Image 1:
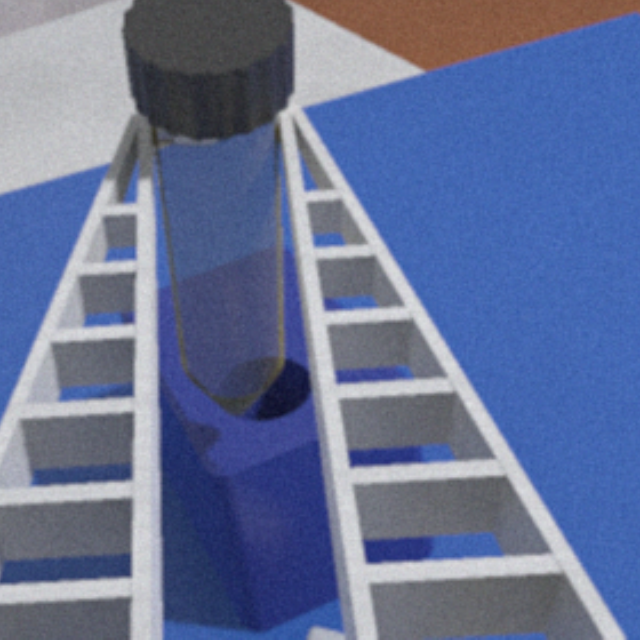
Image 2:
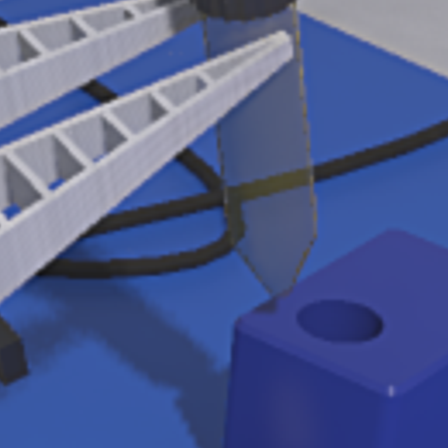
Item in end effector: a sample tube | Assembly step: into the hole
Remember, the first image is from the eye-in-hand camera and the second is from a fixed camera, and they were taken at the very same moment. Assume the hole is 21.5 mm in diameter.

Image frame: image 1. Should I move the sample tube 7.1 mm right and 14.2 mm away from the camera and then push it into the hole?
Not yet. Swing the sample tube's rear end 4.8° left and 16.4° away from the camera, pivoting on its tip. Then make that move, and slide it straight in.

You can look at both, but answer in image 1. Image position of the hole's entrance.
[265, 387]

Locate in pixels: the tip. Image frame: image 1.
[236, 405]

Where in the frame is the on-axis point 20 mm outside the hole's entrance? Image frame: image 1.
[251, 316]

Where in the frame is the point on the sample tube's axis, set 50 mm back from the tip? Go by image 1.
[224, 249]

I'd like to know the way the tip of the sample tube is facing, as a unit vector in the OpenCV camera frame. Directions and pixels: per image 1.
[0.08, 0.75, 0.65]

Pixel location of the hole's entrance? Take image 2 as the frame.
[340, 321]

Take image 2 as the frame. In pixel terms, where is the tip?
[280, 291]

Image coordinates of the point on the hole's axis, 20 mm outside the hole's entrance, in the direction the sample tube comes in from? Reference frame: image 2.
[348, 248]

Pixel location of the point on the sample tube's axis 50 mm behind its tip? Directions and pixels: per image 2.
[261, 128]

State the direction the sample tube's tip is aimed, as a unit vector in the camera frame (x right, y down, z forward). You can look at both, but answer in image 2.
[0.09, 0.64, 0.76]

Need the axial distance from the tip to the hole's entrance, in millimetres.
8.8 mm

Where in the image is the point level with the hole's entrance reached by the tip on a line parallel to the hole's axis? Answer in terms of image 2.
[276, 323]

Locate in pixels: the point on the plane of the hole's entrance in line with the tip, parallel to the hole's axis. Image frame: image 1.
[242, 437]
